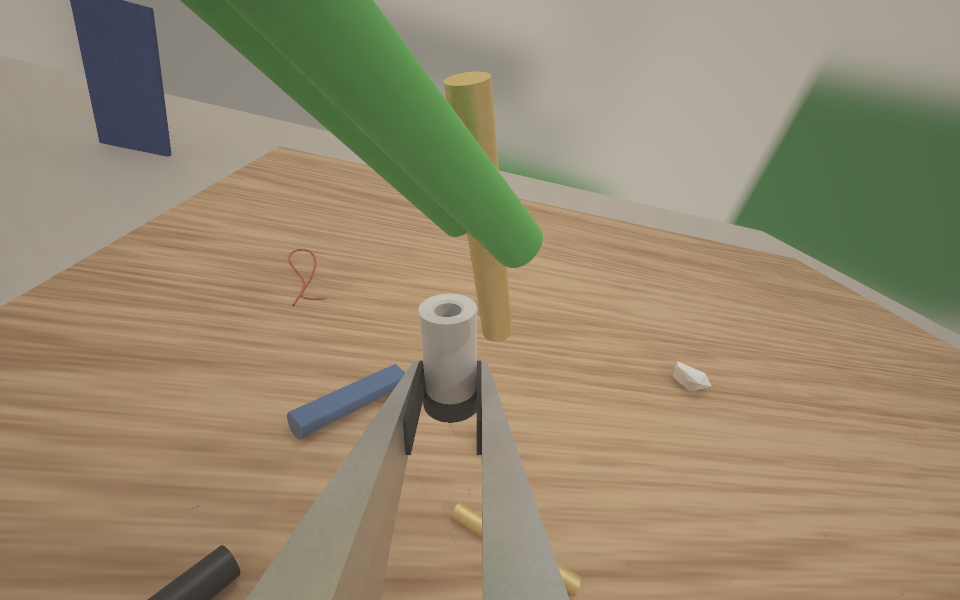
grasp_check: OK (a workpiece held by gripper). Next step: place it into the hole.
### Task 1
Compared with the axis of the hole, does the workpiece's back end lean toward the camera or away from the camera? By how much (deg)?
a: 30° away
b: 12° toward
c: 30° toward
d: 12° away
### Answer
b
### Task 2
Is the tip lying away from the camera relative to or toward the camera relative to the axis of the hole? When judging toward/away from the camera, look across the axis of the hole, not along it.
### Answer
Toward
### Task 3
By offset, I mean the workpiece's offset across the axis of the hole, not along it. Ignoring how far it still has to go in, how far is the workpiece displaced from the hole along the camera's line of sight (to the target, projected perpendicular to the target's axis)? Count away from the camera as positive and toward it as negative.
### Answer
-16 mm
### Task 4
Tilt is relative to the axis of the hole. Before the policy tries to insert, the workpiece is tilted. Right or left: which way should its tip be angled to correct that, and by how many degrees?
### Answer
Left, 7 degrees
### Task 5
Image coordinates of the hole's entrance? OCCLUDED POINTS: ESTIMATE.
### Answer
(447, 308)
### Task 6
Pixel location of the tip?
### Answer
(497, 330)
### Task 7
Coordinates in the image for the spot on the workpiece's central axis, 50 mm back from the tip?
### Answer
(479, 185)
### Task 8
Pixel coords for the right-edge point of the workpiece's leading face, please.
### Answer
(511, 329)
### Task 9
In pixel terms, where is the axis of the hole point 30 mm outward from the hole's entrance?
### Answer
(443, 226)
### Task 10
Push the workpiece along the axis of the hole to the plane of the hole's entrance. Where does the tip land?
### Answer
(497, 333)
